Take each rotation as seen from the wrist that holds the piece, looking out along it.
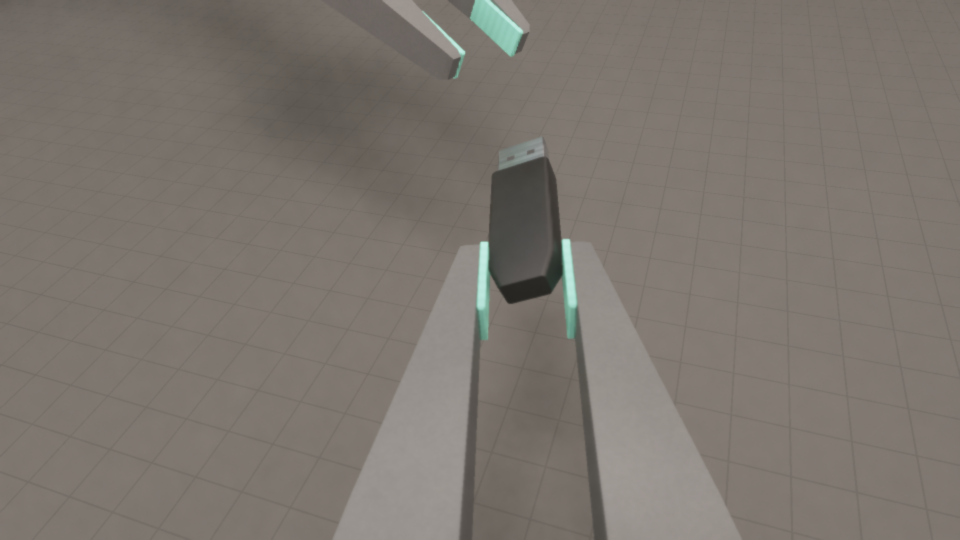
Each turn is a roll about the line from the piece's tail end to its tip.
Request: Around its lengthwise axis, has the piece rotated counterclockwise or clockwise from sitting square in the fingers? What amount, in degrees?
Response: 18° counterclockwise
